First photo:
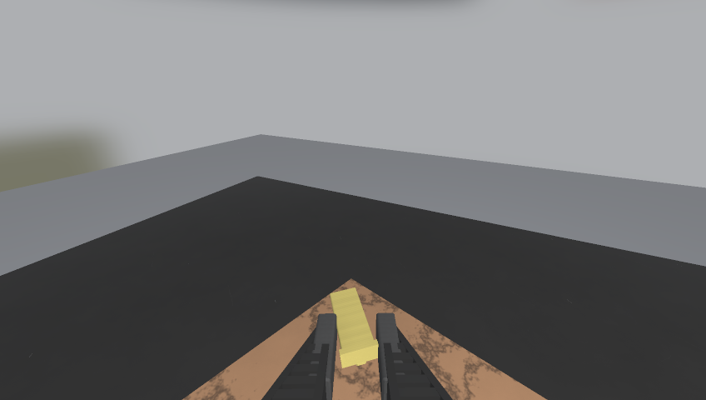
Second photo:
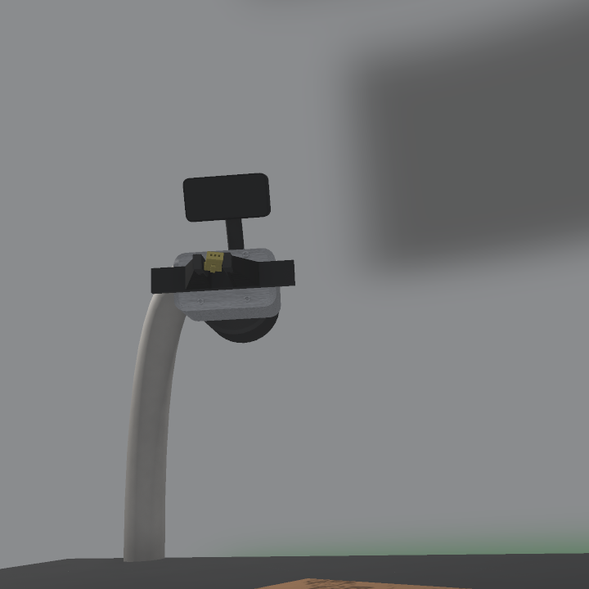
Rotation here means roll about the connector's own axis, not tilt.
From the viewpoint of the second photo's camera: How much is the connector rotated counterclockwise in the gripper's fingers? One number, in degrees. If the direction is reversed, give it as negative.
-6
